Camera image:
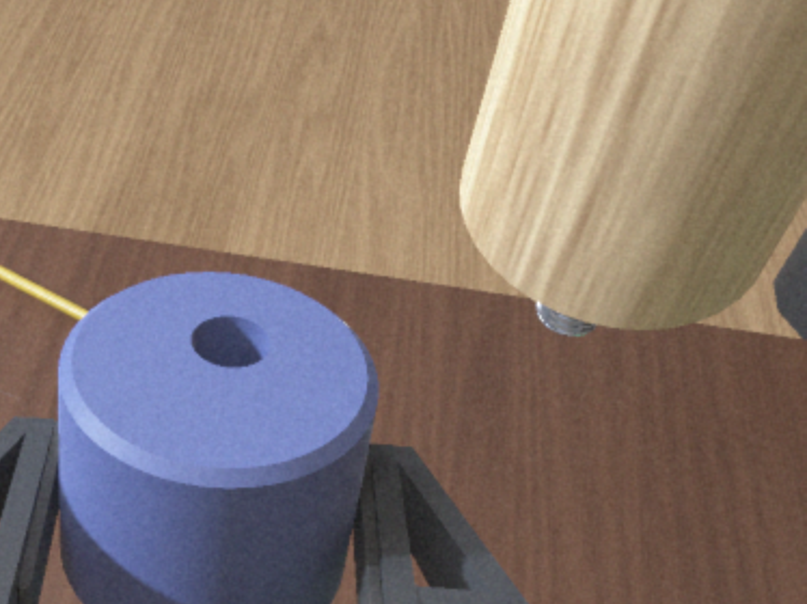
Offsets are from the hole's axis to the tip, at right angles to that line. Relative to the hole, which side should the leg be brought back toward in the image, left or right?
Left

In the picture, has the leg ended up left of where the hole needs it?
No

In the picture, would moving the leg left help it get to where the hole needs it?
Yes

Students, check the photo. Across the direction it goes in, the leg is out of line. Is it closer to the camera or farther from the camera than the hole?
Farther

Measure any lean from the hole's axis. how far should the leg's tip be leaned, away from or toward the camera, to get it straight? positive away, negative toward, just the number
-15°

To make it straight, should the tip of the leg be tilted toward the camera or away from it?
The tip should be tilted 15° toward the camera.
